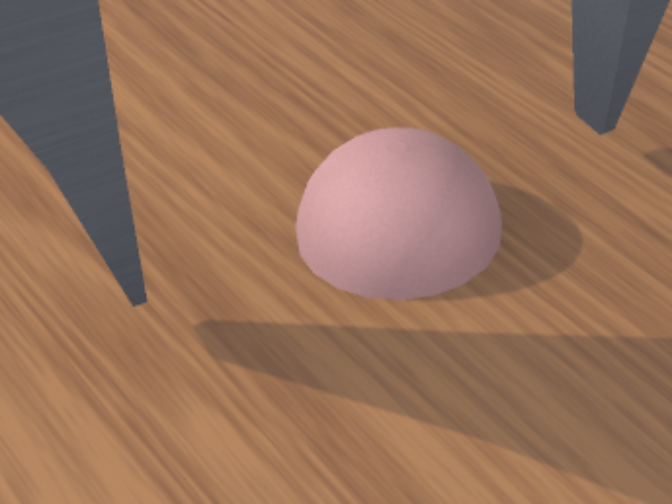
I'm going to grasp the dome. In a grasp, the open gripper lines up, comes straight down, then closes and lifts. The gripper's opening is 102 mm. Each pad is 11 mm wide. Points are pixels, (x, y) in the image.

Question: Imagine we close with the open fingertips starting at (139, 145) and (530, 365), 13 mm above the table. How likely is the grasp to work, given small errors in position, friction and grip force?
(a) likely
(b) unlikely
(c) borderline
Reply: b
